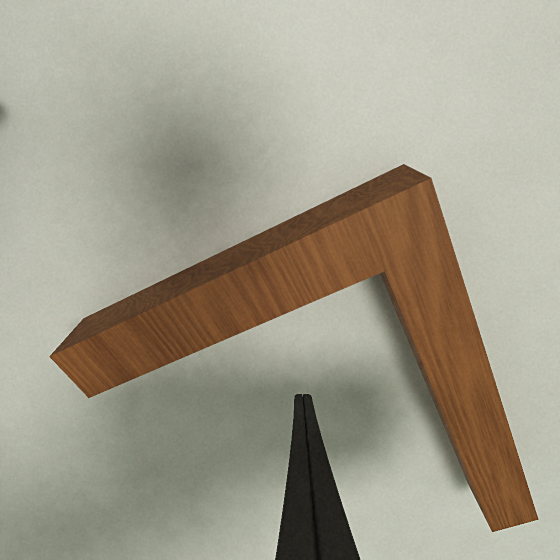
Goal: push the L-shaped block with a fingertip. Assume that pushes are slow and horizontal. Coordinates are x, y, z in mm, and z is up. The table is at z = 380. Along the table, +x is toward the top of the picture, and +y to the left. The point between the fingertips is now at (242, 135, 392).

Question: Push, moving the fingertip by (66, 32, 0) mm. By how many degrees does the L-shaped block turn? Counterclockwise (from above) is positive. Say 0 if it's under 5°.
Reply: -11

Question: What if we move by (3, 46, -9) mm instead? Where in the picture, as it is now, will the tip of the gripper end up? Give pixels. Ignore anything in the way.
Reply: (192, 377)

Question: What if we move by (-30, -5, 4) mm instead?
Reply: (314, 459)

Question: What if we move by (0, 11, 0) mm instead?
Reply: (274, 397)
